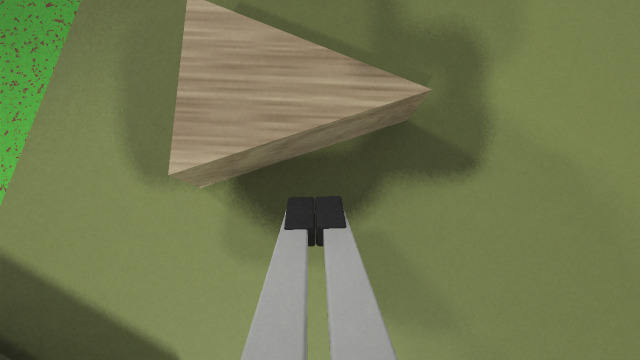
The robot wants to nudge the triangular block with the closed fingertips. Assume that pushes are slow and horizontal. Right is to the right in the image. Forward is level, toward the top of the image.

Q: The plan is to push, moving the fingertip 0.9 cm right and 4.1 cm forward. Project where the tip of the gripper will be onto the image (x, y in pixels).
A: (339, 97)

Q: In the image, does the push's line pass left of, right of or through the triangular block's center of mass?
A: Right of it

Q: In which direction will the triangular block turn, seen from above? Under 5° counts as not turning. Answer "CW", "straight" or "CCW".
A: CCW
